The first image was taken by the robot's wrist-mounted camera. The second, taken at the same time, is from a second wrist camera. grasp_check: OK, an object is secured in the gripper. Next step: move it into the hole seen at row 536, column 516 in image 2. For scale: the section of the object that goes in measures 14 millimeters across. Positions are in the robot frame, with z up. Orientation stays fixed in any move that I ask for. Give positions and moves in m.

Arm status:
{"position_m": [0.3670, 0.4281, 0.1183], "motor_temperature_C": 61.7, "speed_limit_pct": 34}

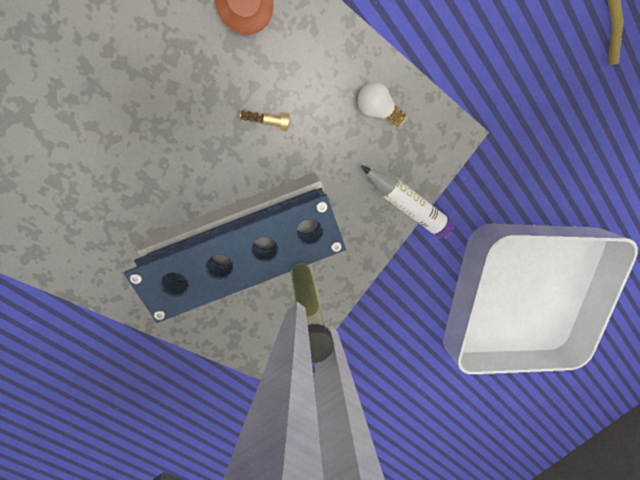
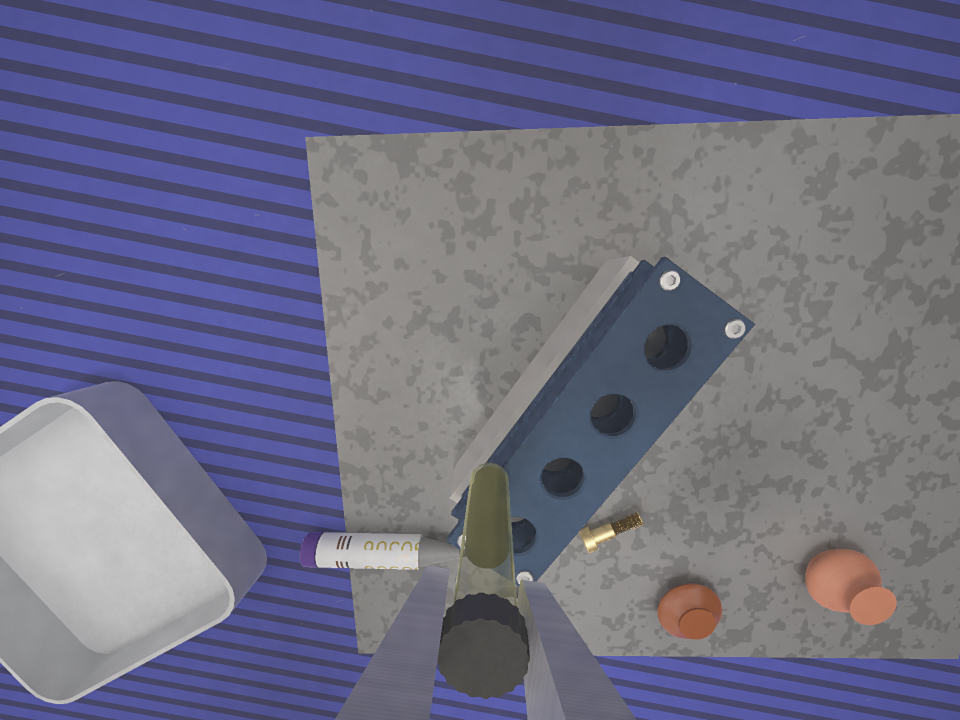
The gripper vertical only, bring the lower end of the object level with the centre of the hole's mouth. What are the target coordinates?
[0.3670, 0.4281, 0.1168]

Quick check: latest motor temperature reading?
61.7 C
